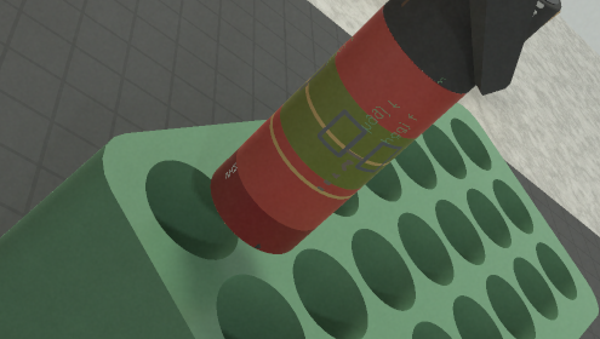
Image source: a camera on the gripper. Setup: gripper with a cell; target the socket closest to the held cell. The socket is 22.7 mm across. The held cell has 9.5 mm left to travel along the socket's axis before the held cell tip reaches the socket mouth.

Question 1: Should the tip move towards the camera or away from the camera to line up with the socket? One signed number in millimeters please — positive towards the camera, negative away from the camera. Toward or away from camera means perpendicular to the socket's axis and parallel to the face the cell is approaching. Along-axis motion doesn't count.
+1.3
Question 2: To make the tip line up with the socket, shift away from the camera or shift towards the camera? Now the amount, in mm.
1.3 mm towards
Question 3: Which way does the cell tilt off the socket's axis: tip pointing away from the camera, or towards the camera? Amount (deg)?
1.8° away
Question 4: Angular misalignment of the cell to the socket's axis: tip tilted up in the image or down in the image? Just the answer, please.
Down
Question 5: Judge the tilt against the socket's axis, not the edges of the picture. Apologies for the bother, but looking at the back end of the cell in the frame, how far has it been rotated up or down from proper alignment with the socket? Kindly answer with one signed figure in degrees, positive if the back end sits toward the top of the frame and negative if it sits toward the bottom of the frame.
+4.3°
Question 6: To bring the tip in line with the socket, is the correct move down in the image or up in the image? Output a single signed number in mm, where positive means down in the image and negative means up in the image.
-7.4
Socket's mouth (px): (193, 208)
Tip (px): (254, 209)
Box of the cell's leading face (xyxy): [209, 165, 297, 255]
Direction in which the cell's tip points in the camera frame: [-0.69, 0.63, 0.34]
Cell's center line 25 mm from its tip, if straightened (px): (348, 135)
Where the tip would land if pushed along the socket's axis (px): (221, 235)
